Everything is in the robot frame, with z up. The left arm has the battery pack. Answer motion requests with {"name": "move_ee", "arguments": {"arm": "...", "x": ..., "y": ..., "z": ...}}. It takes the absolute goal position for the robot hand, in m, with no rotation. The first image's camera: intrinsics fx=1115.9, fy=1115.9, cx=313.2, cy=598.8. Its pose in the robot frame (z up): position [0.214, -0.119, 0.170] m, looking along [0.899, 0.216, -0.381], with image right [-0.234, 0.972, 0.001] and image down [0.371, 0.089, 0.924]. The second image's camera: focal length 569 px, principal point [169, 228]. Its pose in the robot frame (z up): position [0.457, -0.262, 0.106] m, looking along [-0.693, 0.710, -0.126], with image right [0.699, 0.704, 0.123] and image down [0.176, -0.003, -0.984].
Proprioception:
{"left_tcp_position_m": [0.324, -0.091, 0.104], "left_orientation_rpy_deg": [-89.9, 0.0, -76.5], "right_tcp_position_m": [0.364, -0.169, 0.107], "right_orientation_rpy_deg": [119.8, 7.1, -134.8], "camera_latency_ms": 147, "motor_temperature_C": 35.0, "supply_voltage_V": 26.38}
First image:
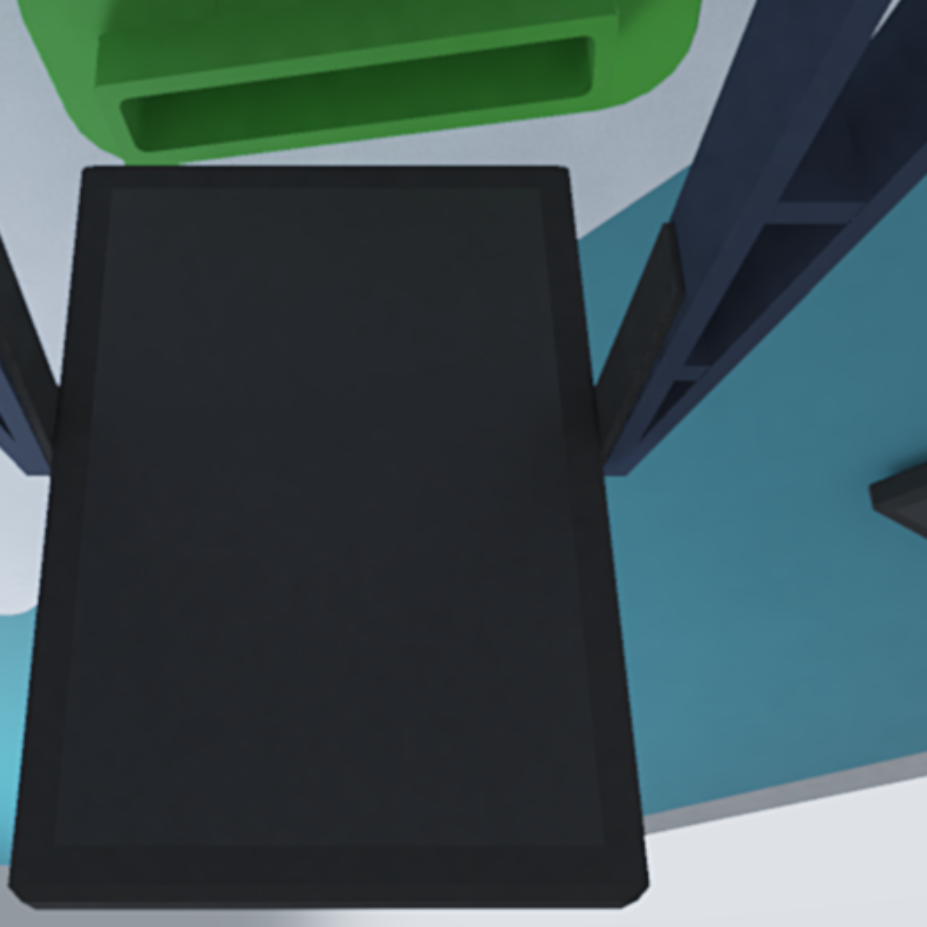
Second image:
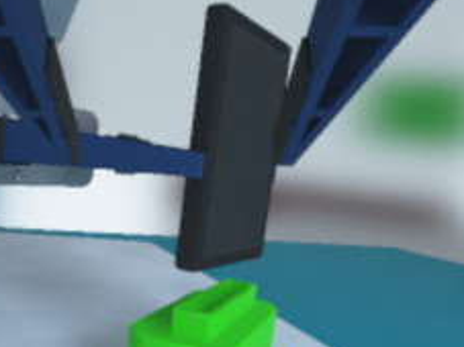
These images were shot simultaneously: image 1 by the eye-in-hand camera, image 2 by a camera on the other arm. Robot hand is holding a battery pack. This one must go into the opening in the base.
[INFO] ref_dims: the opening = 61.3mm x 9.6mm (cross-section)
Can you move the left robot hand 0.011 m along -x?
{"name": "move_ee", "arguments": {"arm": "left", "x": 0.313, "y": -0.091, "z": 0.104}}
